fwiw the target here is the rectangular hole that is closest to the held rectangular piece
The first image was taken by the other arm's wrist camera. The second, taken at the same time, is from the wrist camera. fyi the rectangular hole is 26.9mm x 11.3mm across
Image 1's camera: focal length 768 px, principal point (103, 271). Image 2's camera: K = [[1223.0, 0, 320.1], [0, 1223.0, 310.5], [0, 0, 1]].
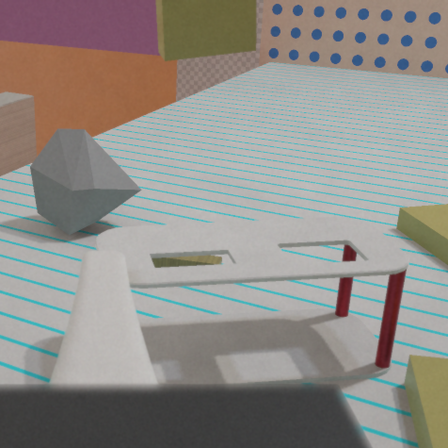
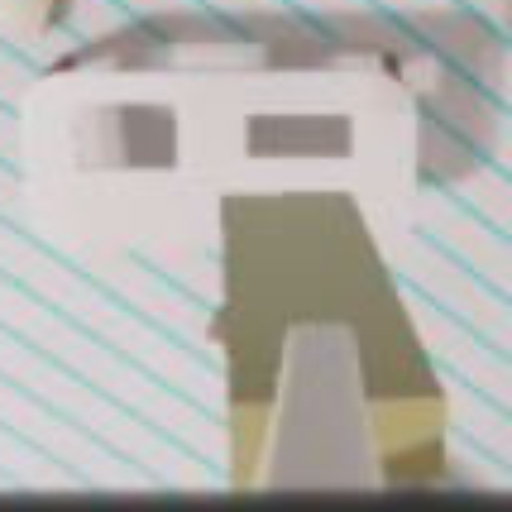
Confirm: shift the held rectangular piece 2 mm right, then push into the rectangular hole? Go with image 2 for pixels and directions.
No. Tilt the held rectangular piece's rear end 5° left and 4° down in the image, pivoting on its tip. Then make that move, and guide it straight in.
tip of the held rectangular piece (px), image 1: (206, 51)
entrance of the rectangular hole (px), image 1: (192, 258)
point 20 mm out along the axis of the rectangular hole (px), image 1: (194, 201)
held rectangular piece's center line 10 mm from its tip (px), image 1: (205, 16)
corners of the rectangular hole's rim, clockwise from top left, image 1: (149, 253), (228, 249), (236, 263), (154, 267)
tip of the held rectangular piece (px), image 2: (286, 218)
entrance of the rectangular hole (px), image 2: (298, 136)
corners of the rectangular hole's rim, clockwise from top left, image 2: (245, 114), (351, 114), (351, 157), (246, 158)
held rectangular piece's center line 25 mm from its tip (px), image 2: (293, 253)
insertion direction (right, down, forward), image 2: [0.00, -0.39, 0.92]
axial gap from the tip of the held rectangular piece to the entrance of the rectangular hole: 66 mm
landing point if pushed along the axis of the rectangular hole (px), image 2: (292, 136)
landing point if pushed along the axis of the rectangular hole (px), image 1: (197, 258)
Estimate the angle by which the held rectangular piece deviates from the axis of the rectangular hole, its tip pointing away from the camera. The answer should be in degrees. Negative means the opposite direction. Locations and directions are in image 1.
5
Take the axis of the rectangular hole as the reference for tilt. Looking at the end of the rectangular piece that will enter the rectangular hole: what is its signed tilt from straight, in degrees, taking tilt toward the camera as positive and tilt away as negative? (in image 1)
-5°
